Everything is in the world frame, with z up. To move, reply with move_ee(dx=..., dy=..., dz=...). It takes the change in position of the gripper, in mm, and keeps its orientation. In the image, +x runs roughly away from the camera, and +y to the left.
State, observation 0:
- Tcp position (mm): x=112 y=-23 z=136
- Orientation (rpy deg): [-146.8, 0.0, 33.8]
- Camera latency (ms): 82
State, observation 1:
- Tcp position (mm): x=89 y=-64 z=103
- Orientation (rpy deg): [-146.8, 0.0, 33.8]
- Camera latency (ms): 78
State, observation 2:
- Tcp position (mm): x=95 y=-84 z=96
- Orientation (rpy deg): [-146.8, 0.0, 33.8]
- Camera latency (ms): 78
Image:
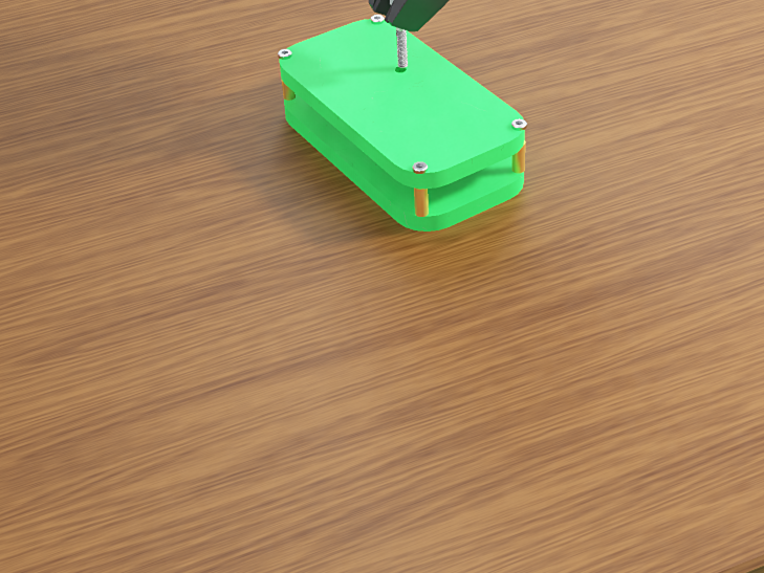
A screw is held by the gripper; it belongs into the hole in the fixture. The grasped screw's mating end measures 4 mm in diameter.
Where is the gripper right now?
x=95 y=-84 z=96
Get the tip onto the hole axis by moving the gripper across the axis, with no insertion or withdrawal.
move_ee(dx=-1, dy=1, dz=0)
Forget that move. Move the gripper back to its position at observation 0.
move_ee(dx=17, dy=61, dz=40)
